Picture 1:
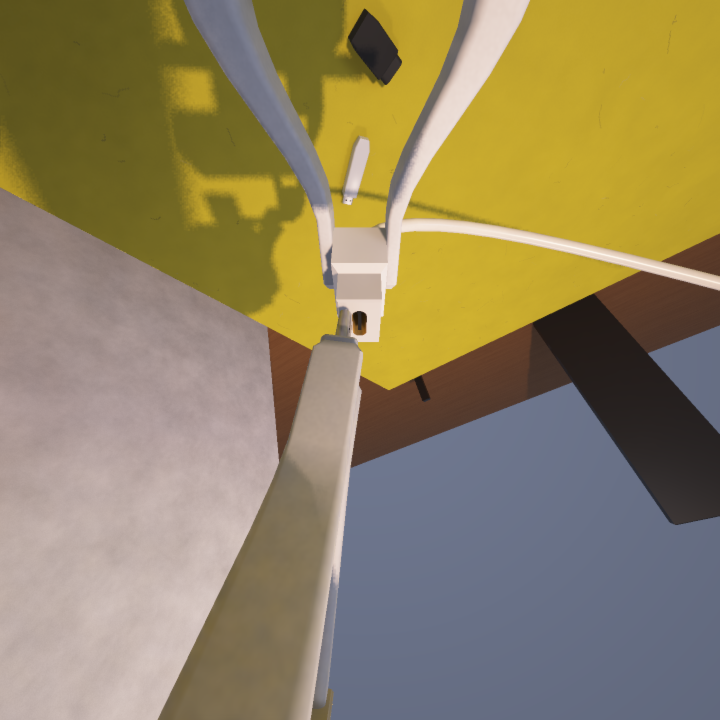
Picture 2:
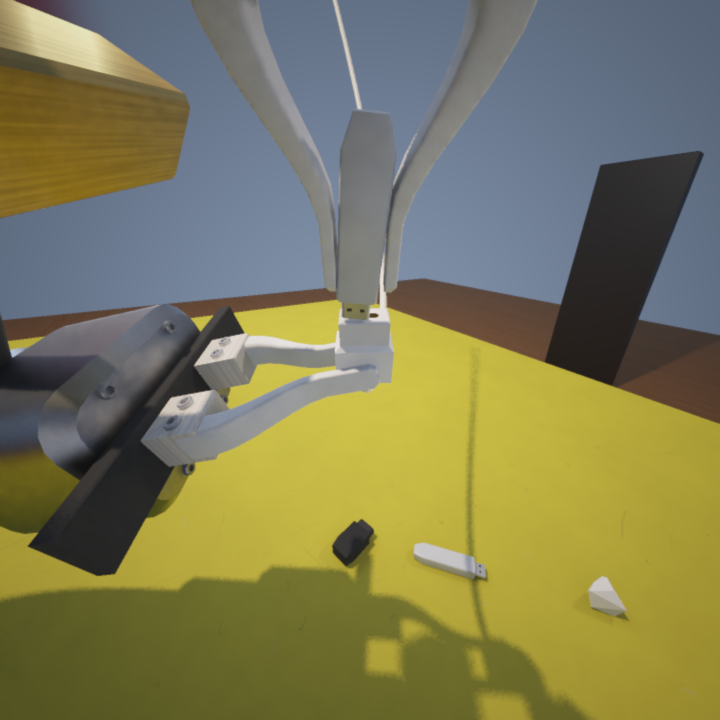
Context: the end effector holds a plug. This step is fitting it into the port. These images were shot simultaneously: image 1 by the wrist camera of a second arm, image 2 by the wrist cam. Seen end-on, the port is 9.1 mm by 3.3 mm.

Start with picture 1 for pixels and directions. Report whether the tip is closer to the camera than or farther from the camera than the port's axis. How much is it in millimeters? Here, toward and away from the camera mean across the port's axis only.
3 mm closer

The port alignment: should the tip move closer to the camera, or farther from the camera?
farther

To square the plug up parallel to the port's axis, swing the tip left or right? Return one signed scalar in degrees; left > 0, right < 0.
+6.6

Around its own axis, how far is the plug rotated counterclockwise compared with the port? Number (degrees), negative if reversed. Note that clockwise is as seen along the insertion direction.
-1.6
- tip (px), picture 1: (346, 320)
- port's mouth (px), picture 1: (359, 324)
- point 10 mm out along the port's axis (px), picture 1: (359, 362)
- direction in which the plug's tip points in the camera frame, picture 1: [0.12, -0.88, 0.47]
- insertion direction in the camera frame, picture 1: [0.00, -0.84, 0.53]
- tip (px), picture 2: (355, 317)
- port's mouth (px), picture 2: (364, 315)
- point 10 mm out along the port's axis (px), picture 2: (364, 284)
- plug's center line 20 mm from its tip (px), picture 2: (360, 252)
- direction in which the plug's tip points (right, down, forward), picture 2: [-0.09, 0.72, 0.69]
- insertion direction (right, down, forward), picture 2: [-0.01, 0.80, 0.60]
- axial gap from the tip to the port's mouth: 1 mm
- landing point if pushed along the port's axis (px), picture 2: (355, 320)
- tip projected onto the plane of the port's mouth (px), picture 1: (346, 316)
